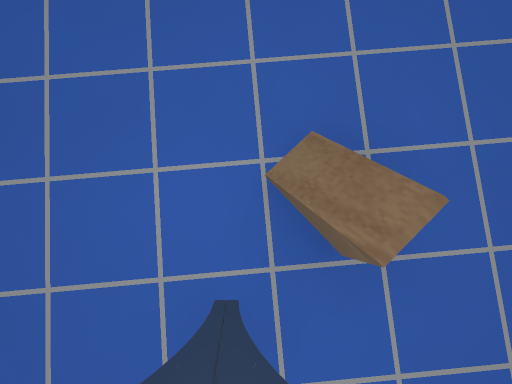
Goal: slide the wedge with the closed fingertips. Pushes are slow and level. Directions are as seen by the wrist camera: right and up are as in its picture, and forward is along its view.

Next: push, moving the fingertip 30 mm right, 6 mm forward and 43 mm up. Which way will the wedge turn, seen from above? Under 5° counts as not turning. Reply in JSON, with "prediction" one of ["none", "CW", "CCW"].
{"prediction": "CW"}

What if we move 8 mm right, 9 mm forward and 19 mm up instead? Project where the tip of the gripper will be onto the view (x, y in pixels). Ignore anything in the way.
(248, 252)

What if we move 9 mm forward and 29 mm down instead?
(229, 371)
